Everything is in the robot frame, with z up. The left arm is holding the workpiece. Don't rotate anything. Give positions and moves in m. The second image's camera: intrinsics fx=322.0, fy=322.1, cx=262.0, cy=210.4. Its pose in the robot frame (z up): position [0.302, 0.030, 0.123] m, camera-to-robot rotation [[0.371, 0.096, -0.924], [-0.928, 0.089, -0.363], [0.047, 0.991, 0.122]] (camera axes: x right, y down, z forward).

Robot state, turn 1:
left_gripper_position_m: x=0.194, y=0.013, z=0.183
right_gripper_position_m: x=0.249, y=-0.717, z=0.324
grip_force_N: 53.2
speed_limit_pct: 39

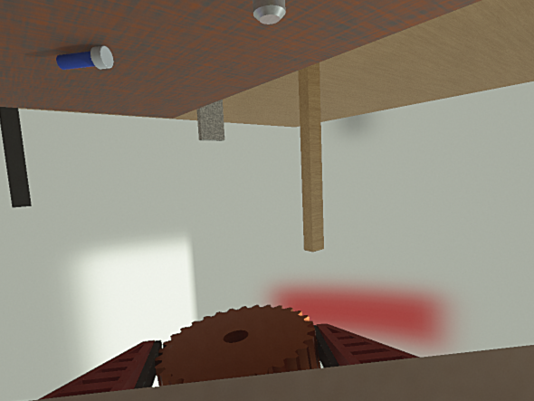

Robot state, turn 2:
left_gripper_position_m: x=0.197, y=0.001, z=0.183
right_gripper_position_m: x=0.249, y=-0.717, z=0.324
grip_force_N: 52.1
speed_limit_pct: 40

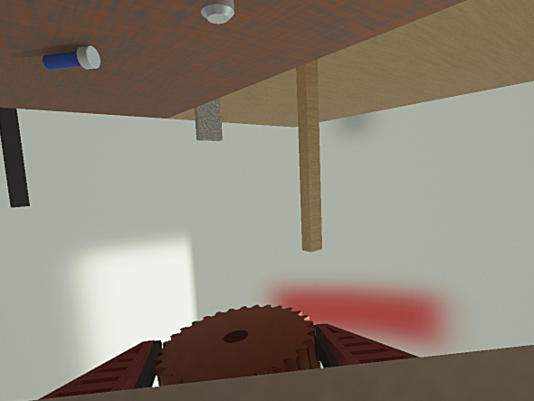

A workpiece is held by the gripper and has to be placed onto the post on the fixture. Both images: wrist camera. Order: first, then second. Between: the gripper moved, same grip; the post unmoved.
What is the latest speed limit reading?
40%
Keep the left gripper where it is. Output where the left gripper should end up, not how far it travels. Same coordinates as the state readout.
x=0.197, y=0.001, z=0.183
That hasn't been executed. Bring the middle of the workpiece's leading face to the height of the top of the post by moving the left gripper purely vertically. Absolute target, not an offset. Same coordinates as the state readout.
x=0.197, y=0.001, z=0.093
